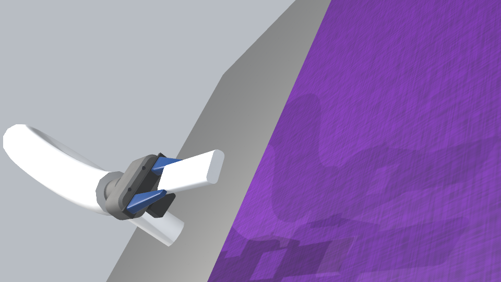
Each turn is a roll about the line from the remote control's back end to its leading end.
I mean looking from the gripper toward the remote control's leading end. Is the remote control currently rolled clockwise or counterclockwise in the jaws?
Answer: clockwise
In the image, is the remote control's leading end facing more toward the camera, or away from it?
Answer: toward
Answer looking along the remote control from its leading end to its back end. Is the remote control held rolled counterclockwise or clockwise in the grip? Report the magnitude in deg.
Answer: 15° counterclockwise
